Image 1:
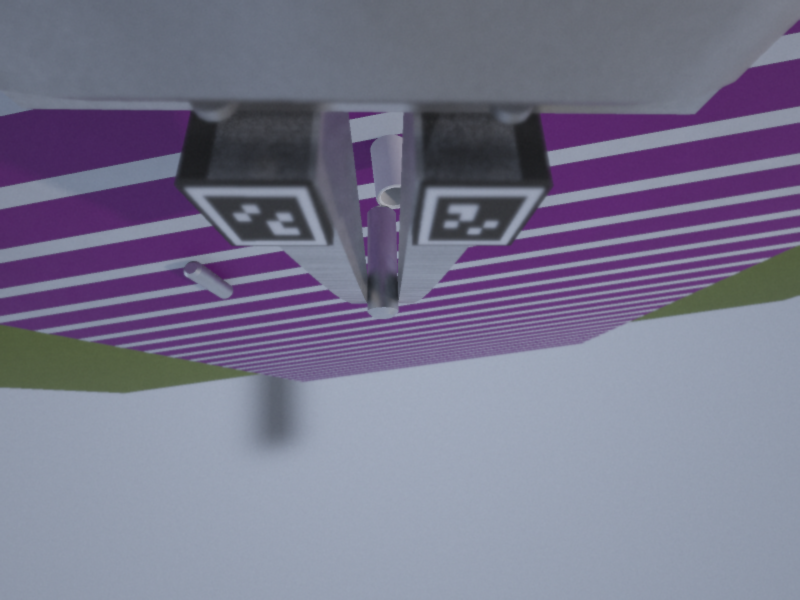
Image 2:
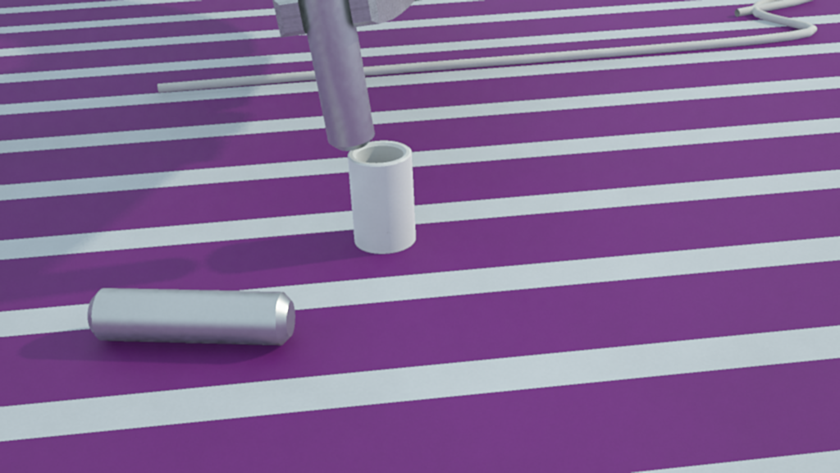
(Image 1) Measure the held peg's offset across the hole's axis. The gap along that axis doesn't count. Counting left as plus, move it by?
-6.9 mm

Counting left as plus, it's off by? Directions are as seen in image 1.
6.9 mm

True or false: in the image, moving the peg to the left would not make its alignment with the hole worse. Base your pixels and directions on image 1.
False

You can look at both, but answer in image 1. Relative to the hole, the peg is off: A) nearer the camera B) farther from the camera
B

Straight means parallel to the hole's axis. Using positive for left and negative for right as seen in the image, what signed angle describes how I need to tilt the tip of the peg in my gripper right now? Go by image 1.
5.5°

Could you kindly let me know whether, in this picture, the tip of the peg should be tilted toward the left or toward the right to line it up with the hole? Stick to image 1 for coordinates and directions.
The tip should be tilted toward the left.
